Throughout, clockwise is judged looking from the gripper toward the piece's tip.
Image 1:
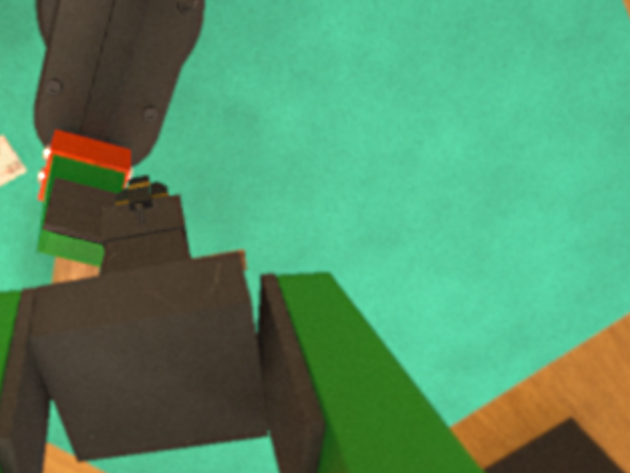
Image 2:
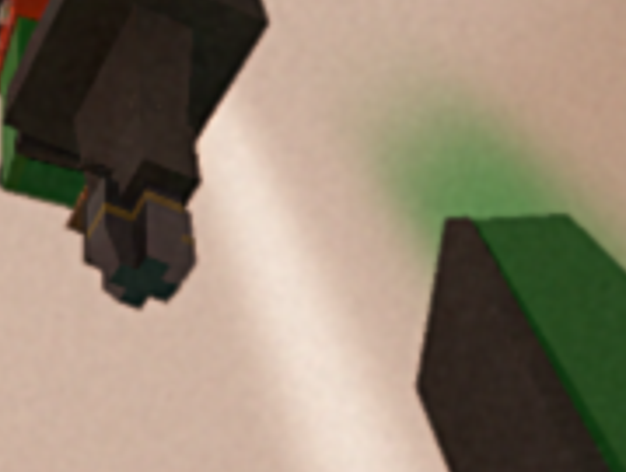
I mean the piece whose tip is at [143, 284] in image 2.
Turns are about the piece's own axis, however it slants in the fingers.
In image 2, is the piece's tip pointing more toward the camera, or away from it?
Toward

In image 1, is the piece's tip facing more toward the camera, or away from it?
Away

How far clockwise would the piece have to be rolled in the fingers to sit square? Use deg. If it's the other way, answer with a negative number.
8

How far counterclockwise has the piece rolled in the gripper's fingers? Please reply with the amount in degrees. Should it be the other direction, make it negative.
8
